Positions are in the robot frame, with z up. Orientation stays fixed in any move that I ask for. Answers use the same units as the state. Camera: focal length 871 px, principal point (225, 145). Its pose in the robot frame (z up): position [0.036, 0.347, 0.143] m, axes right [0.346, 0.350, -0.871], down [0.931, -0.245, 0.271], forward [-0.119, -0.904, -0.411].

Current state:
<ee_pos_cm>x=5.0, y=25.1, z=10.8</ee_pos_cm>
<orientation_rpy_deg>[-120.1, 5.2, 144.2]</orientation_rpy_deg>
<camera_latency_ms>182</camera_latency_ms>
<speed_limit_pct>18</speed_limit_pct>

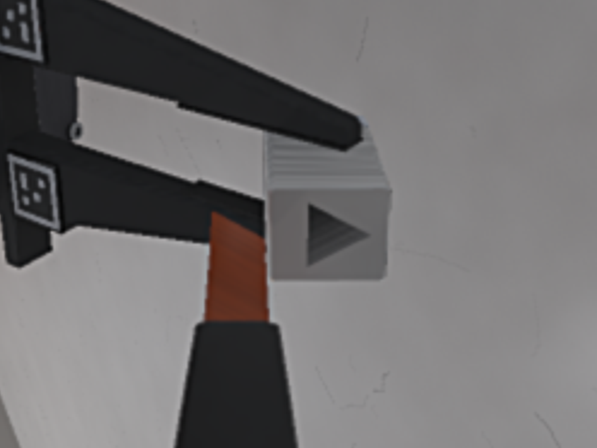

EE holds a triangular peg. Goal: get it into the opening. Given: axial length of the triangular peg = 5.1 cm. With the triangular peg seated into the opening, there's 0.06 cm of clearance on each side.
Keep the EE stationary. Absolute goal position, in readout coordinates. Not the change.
x=5.0, y=25.1, z=10.8
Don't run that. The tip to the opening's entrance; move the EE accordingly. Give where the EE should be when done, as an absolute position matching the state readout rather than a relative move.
x=5.5, y=25.7, z=9.4
